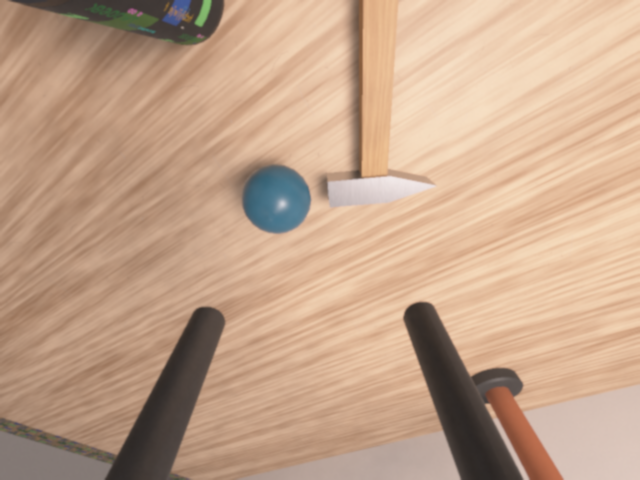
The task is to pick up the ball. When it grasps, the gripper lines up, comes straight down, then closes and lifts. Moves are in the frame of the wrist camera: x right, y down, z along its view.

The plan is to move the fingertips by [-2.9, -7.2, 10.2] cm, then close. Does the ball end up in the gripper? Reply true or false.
true

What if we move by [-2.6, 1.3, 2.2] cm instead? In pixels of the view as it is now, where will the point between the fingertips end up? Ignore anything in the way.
[265, 328]

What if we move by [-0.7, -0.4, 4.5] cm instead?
[305, 286]
